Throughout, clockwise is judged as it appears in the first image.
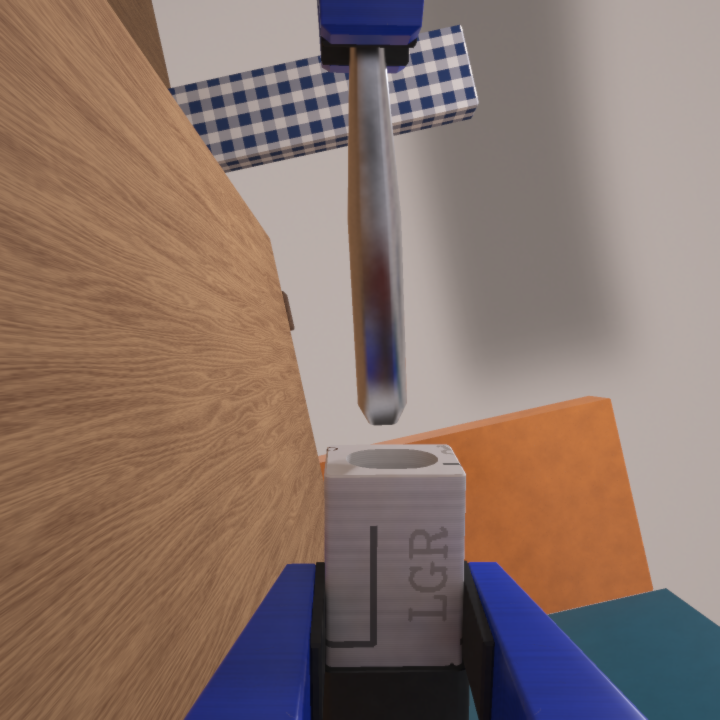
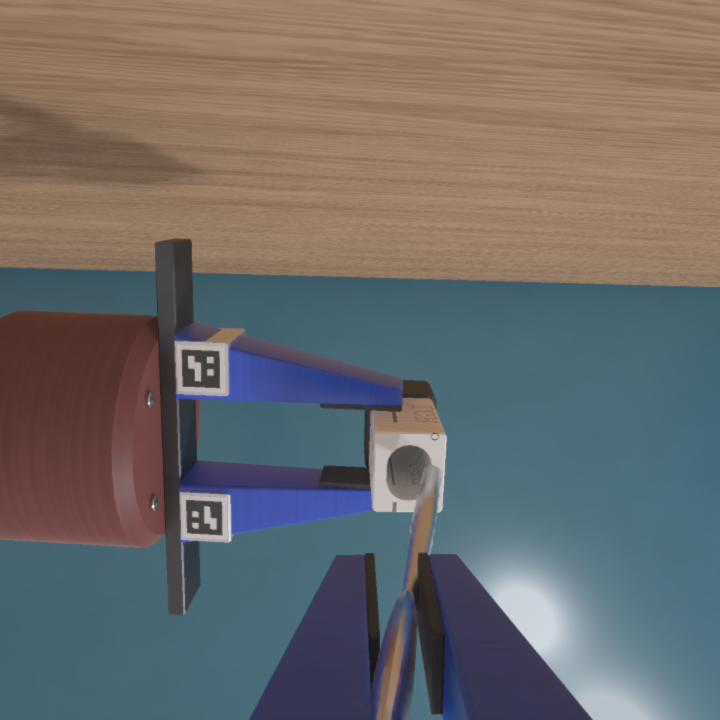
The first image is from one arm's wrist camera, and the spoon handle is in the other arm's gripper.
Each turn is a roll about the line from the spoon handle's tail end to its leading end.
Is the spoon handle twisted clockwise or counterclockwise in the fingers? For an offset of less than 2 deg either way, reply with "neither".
Clockwise
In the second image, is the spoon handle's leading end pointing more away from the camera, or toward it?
Away
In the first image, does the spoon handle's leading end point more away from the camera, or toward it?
Away
